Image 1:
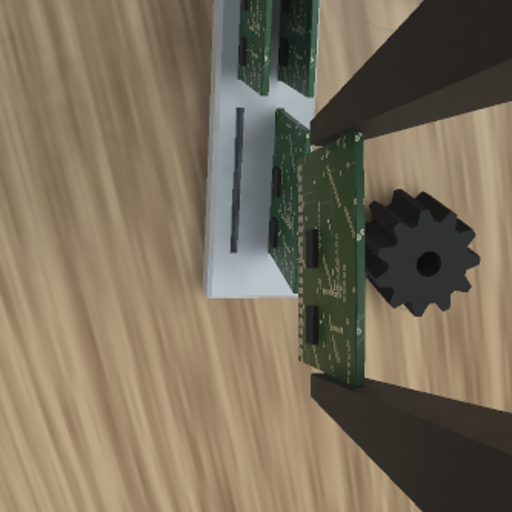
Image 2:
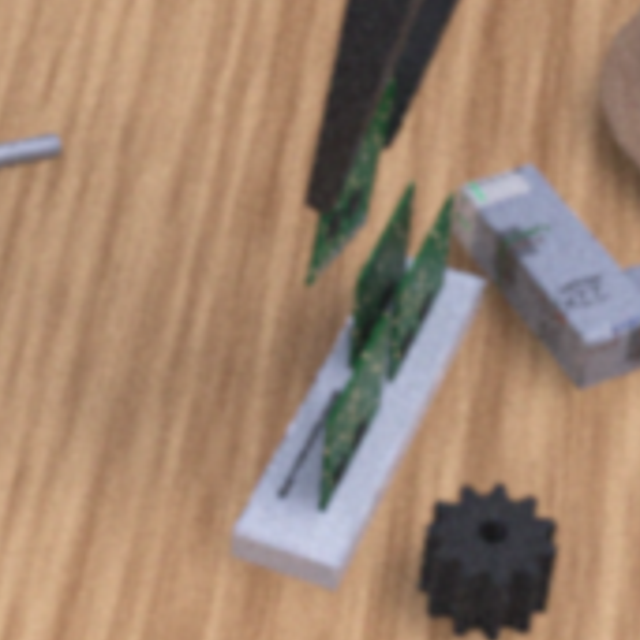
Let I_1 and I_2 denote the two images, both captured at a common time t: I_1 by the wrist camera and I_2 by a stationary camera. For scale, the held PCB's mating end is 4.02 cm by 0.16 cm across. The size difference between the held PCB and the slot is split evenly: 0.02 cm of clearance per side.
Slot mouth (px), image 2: [310, 442]
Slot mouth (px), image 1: [237, 181]
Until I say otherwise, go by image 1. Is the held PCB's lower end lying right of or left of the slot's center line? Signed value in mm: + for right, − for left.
+2.5
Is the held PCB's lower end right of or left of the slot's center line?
Right
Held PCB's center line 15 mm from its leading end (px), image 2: [348, 196]
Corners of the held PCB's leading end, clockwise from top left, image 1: [297, 159], [305, 159], [305, 359], [298, 359]
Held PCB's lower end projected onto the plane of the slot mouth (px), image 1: [246, 179]
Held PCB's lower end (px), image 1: [302, 259]
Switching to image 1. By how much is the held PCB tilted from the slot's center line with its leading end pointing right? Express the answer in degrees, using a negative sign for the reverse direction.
-1
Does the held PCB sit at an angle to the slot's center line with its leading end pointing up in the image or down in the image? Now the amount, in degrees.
19° down
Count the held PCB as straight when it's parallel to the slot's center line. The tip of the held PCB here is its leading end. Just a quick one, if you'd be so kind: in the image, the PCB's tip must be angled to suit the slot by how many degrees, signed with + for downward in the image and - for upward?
-19°
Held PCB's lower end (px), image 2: [336, 254]
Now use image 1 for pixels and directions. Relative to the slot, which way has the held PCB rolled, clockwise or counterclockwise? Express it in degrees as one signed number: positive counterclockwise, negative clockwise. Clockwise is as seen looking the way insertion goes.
0
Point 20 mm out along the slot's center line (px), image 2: [314, 387]
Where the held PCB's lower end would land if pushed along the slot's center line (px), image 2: [320, 443]
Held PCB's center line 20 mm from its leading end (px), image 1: [329, 259]
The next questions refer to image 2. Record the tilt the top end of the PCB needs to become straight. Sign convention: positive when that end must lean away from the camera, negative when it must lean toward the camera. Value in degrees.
-18°
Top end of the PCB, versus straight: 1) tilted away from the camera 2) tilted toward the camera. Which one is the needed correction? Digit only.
2
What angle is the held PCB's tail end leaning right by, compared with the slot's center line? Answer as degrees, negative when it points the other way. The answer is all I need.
+6
